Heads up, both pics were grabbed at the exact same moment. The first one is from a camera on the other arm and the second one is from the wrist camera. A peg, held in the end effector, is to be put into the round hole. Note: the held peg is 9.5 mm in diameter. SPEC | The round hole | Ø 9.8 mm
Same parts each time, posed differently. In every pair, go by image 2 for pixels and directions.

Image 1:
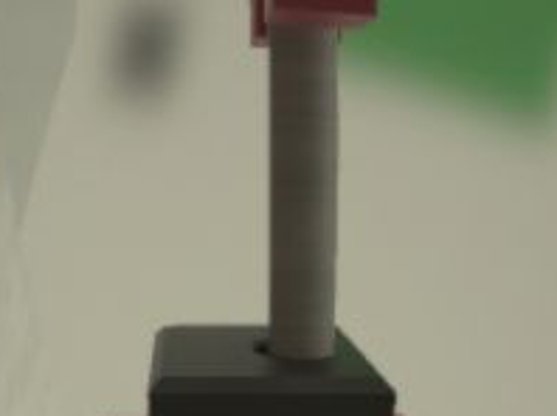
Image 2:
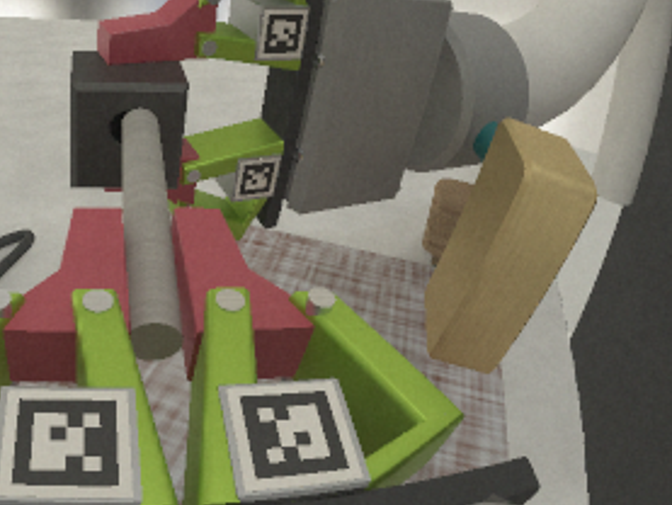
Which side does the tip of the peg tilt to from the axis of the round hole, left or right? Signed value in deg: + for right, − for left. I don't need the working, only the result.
2.4
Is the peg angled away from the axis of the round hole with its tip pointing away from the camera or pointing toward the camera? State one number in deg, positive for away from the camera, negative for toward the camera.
-0.3
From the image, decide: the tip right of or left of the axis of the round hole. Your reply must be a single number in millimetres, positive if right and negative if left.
3.2
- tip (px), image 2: (140,124)
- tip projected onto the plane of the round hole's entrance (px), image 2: (139,124)

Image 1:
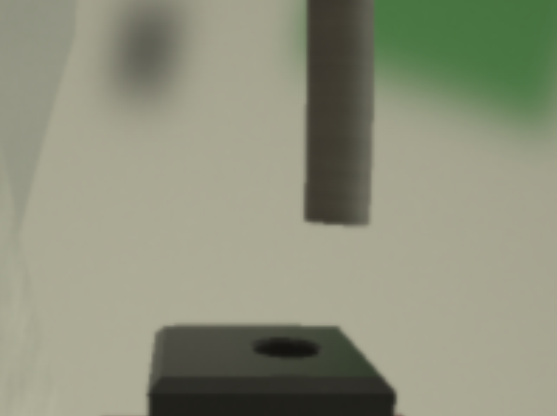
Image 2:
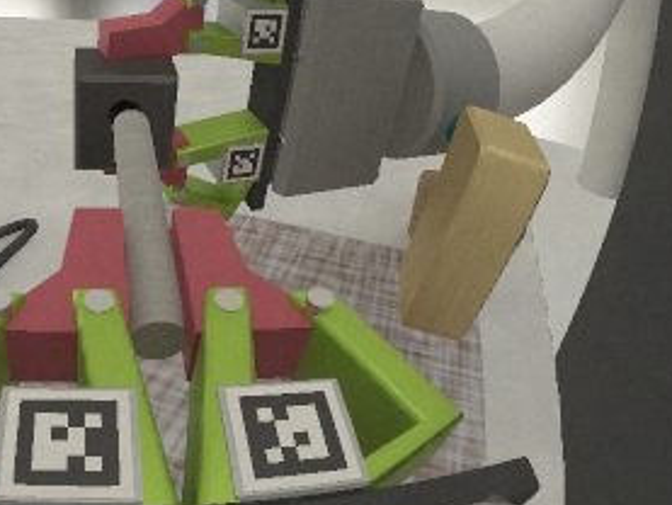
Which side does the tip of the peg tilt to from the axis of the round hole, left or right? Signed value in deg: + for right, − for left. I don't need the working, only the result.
0.0
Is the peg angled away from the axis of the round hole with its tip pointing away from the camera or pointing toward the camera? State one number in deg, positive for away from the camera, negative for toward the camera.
0.0
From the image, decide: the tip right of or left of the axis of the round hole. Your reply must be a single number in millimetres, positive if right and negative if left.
1.3
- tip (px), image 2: (131,126)
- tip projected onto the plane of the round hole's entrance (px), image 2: (127,96)

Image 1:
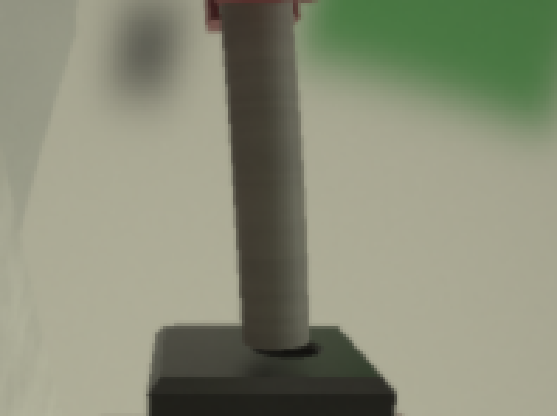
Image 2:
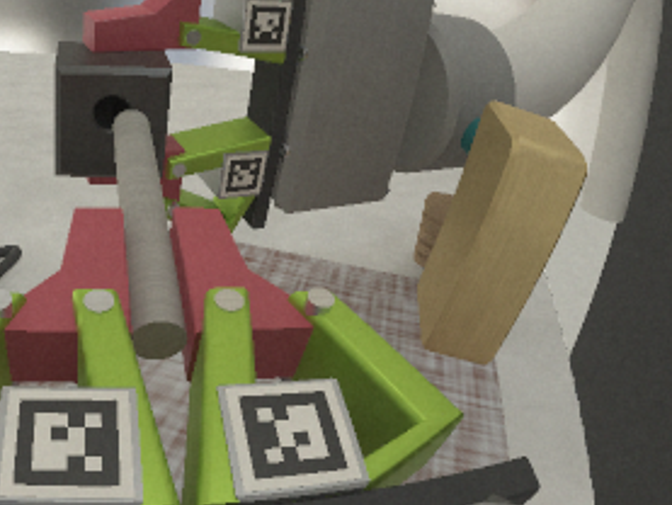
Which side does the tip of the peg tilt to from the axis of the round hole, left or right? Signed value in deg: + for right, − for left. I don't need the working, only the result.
1.1
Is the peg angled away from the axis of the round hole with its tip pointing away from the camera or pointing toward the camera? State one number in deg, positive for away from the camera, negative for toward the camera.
-4.0
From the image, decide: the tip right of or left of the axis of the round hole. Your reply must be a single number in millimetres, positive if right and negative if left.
4.4
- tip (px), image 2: (131,126)
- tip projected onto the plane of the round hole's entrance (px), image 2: (130,122)

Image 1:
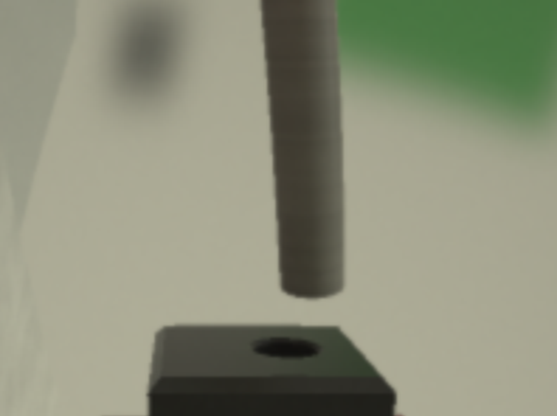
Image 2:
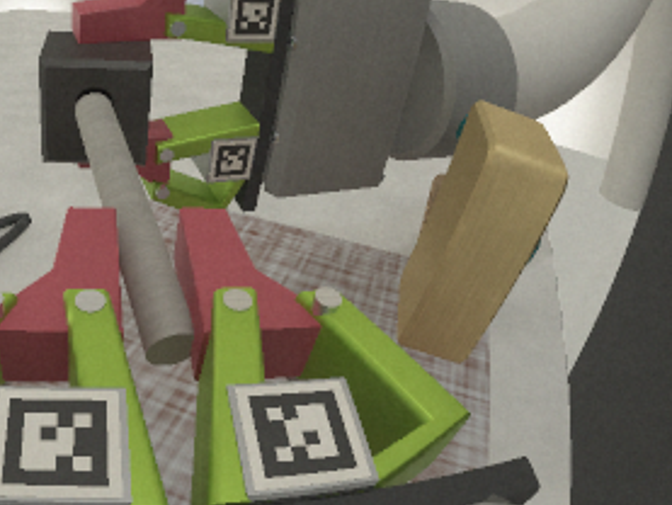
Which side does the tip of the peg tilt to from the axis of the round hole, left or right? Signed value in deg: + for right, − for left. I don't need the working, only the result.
-13.4
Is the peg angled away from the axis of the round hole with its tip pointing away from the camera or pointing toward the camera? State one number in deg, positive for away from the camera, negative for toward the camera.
-5.5
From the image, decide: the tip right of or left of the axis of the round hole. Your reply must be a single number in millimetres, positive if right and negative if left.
-0.4
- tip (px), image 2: (93,109)
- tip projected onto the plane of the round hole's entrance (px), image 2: (94,93)

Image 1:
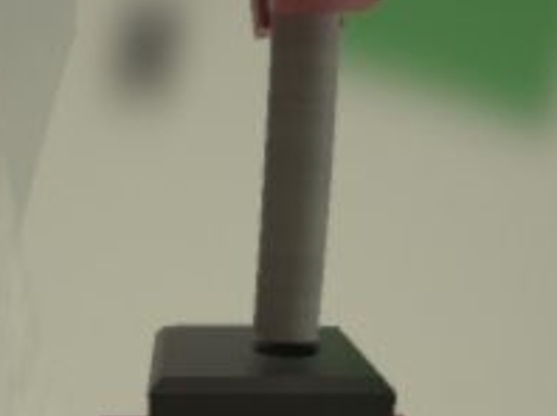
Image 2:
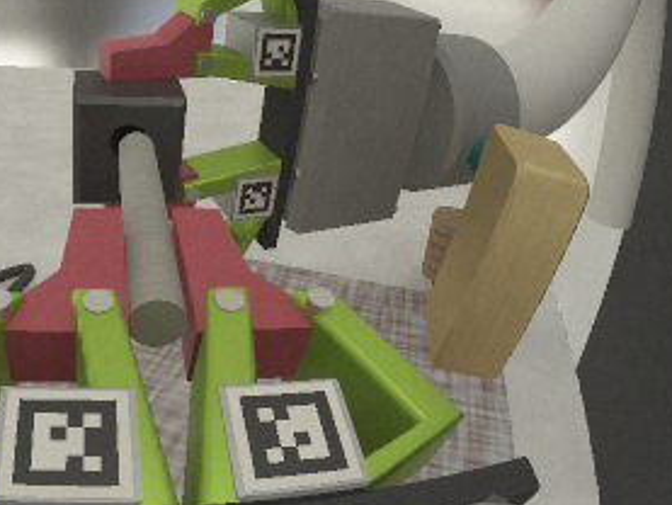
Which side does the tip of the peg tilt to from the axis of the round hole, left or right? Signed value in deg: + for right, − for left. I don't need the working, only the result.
1.1
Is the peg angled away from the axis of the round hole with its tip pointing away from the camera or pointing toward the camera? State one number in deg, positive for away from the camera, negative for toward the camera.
3.2
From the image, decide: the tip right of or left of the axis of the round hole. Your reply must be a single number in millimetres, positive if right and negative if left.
1.7
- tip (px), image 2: (136,149)
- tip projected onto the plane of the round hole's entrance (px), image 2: (135,145)
